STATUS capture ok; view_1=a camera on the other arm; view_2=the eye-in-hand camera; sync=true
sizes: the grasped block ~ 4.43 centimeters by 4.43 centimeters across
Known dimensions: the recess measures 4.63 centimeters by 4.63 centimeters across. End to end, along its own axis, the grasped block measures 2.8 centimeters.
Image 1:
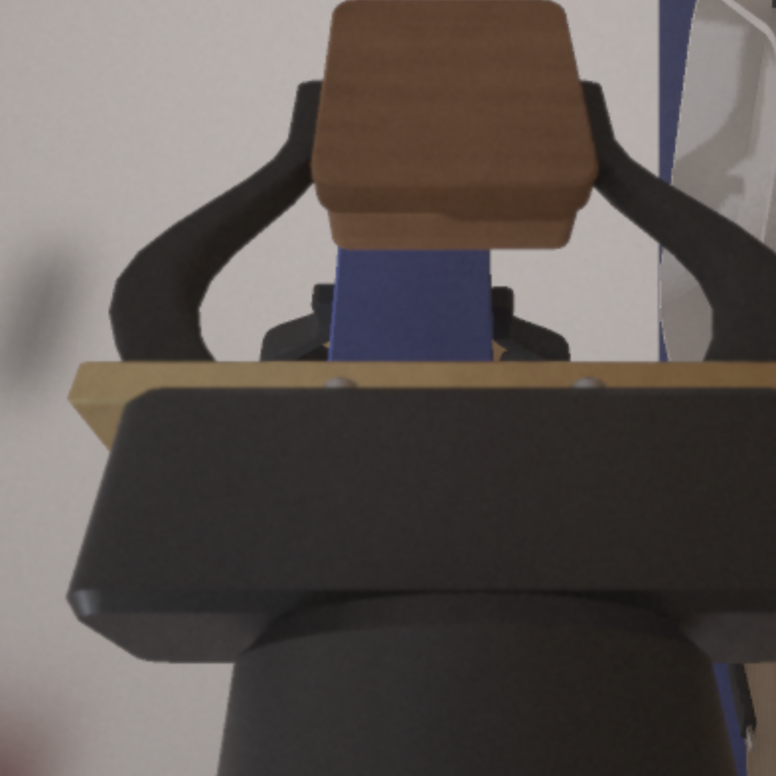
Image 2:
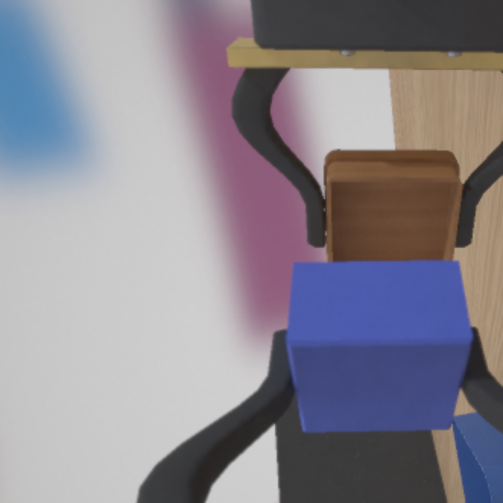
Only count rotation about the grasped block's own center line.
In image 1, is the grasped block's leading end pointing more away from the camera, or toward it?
Toward
